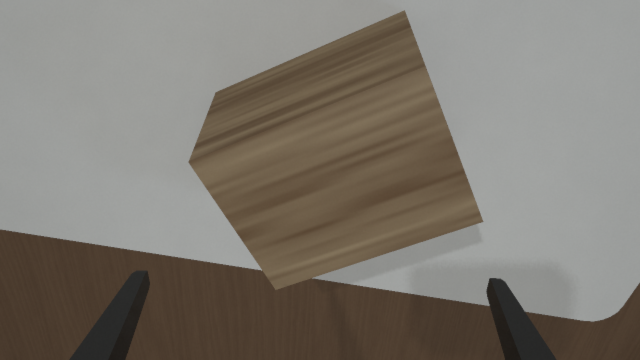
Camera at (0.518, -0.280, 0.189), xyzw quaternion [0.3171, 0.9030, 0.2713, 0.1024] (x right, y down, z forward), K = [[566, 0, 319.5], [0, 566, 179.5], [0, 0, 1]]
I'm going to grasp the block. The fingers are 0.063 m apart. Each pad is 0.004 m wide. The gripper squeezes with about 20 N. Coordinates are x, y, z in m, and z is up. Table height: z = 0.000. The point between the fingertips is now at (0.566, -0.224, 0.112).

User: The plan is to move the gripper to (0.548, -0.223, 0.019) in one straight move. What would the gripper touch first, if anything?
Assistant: Nothing
